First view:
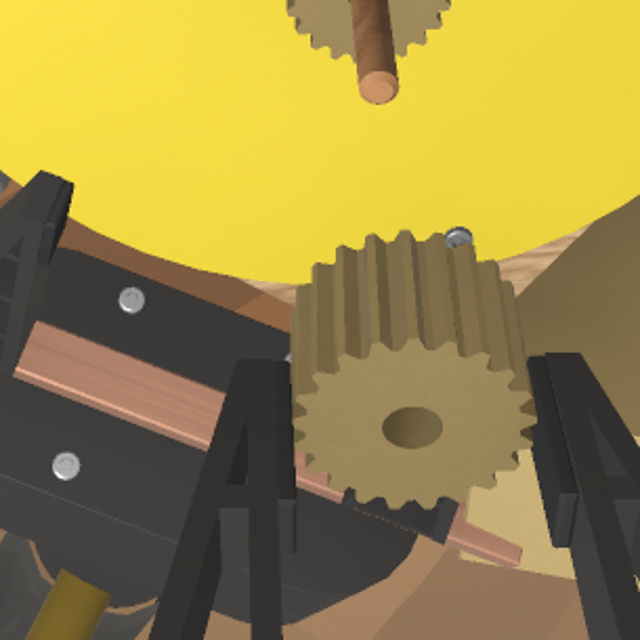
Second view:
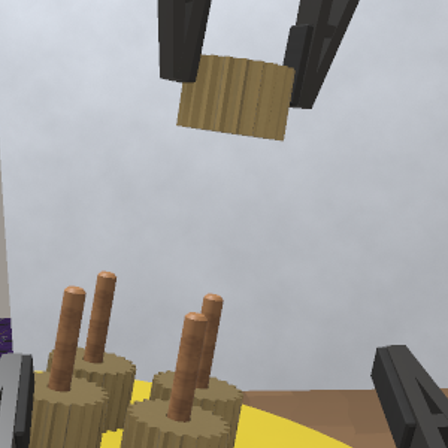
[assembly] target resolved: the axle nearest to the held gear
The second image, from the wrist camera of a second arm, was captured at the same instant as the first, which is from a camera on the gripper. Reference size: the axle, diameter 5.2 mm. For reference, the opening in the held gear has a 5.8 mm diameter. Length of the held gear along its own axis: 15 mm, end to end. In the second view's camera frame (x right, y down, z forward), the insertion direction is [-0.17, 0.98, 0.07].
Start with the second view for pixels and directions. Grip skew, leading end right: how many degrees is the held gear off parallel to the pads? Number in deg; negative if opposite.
3
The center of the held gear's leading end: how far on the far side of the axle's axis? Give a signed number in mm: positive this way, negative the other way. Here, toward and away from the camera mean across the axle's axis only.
-0.2
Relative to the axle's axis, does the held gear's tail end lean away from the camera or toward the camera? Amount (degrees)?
1 degree toward
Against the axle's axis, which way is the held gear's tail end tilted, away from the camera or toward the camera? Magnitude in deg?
1 degree toward
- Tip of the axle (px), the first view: [379, 91]
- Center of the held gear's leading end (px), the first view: [404, 316]
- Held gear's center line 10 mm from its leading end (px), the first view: [409, 386]
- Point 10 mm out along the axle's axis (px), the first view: [384, 139]
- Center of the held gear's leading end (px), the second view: [229, 133]
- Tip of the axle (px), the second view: [196, 314]
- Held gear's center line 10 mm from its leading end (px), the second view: [236, 87]
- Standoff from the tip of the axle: 40.6 mm
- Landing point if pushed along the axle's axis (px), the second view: [197, 314]
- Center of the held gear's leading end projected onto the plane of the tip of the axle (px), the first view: [379, 92]
